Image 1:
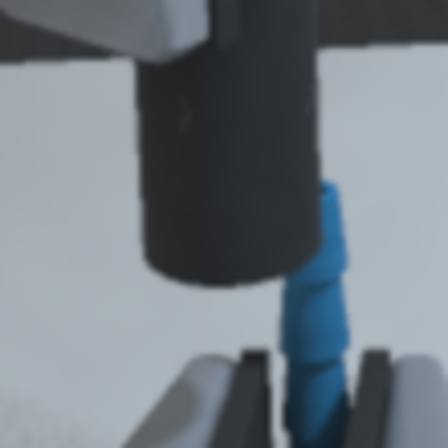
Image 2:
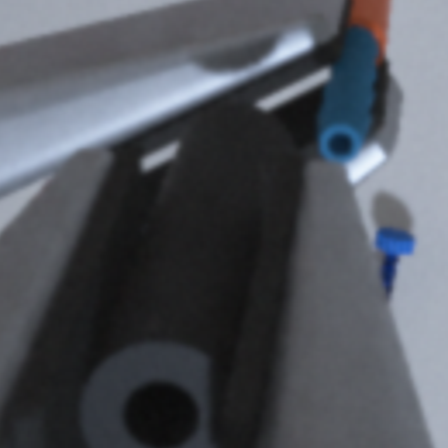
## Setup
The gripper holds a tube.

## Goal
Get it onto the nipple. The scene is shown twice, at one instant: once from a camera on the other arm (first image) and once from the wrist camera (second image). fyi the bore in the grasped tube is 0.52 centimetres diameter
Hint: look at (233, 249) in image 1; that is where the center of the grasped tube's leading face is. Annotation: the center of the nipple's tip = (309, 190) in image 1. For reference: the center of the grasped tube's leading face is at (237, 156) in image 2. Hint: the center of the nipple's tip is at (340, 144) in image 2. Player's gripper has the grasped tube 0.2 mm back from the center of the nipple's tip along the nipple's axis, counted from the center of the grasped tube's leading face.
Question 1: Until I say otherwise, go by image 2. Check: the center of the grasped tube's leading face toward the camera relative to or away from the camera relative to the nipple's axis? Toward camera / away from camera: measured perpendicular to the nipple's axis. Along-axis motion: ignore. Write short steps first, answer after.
Image 2: leading end at (237, 156), nipple at (340, 144)
Image 1: leading end at (233, 249), nipple at (309, 190)
Let g be the gap along the axis, d the offset away from image 2's camera, and s the offset to the right in image 2
s ≈ -8.8 mm
In image 2 it looks 2.3 mm out along the axis: 0.44 g + 0.9 d + 0.06 s = 2.3
In image 1 it looks -3.1 mm out along the axis: 0.91 g - 0.31 d + 0.26 s = -3.1
Solving: g = 0.2 mm, d = 3.1 mm
Answer: Away
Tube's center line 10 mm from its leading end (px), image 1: (227, 90)
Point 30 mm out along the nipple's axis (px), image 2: (309, 337)
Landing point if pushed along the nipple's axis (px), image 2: (237, 155)
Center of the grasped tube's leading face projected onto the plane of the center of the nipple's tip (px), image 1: (233, 251)
